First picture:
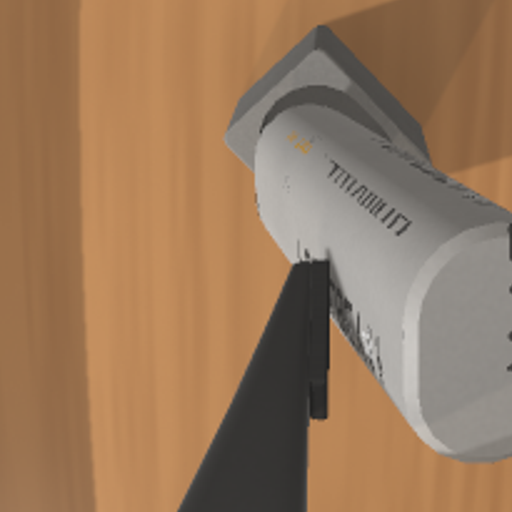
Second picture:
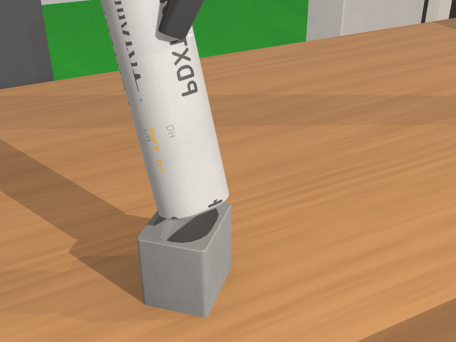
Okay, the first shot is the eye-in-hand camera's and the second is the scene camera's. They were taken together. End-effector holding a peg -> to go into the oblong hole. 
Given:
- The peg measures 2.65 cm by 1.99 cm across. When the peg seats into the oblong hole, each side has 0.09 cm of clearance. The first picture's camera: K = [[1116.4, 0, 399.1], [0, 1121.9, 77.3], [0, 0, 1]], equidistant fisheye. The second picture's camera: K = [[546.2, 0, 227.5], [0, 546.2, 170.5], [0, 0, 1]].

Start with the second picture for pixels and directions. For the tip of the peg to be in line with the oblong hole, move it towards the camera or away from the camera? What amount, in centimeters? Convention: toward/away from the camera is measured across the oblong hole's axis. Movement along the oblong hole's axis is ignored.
away, 0.26 cm
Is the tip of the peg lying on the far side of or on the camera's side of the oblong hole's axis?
camera's side
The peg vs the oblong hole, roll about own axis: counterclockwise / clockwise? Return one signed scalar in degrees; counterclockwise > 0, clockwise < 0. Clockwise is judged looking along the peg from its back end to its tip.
-43
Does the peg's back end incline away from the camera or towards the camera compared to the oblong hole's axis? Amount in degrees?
away, 10°
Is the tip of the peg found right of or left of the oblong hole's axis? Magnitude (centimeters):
right, 0.33 cm
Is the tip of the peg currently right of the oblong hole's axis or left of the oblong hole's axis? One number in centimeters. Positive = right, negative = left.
0.33
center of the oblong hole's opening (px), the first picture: (328, 154)
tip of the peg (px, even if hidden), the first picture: (307, 175)
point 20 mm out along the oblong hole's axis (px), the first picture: (327, 185)
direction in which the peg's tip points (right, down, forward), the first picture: [-0.28, -0.10, 0.95]
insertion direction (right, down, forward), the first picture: [-0.05, -0.20, 0.98]
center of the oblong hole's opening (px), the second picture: (186, 219)
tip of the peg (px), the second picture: (194, 205)
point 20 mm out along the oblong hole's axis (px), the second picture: (183, 172)
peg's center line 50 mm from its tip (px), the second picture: (160, 67)
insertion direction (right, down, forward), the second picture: [0.01, 0.88, 0.48]
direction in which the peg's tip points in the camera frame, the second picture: [0.20, 0.92, 0.33]
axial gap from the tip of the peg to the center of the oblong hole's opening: 0.77 cm
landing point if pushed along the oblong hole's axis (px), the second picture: (195, 223)
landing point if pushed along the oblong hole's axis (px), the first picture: (309, 163)
